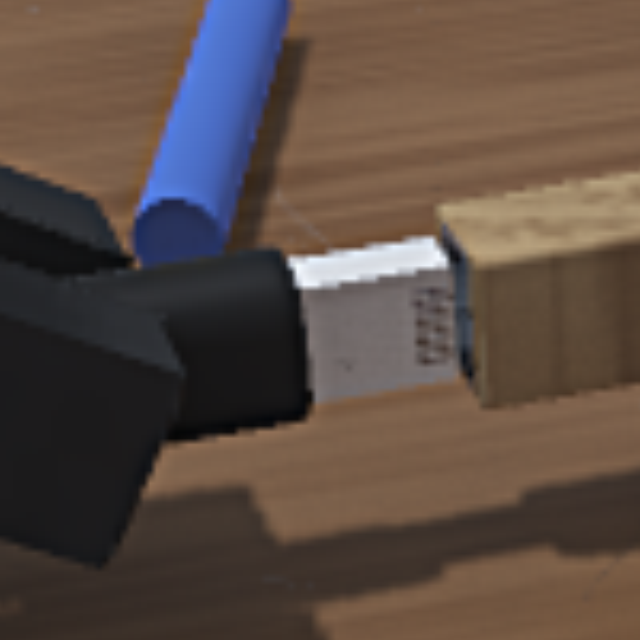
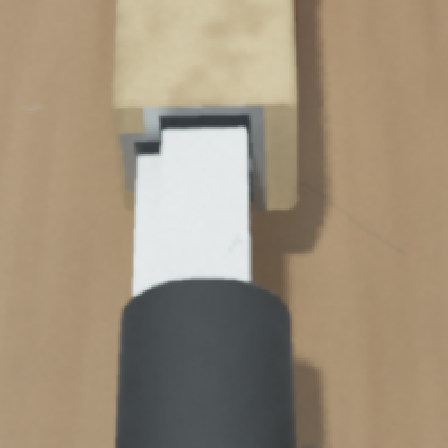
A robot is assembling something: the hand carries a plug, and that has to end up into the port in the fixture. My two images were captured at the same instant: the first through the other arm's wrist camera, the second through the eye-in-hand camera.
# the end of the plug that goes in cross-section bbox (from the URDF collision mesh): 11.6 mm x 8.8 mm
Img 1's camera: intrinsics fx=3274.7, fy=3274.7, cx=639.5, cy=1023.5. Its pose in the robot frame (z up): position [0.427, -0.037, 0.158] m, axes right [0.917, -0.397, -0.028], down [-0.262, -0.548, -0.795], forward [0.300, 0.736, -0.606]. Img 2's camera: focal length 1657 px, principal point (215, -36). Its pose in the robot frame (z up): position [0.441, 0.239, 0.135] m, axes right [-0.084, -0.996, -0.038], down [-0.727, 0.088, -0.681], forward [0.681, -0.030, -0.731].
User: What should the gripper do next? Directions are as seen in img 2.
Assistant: It's lined up and straight, so guide it straight in.

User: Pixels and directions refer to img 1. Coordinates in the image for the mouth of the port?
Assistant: (459, 307)

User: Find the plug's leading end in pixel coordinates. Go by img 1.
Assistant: (446, 307)

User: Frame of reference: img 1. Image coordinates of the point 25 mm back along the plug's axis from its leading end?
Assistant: (189, 350)

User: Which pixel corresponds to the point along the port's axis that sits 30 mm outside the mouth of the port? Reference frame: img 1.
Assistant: (149, 359)

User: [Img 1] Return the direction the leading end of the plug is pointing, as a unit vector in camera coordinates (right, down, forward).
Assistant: [0.95, -0.21, 0.24]

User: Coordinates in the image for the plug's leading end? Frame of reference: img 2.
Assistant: (207, 170)

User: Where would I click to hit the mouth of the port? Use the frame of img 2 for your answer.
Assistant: (207, 160)

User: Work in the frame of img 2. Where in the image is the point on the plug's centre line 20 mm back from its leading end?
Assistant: (207, 390)

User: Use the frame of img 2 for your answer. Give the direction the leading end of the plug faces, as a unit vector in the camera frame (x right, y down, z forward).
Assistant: [0.00, -0.73, 0.68]

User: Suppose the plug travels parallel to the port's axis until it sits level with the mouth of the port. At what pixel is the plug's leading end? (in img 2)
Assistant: (207, 158)

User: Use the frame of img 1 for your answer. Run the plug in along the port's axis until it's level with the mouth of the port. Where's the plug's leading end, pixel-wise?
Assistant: (458, 305)
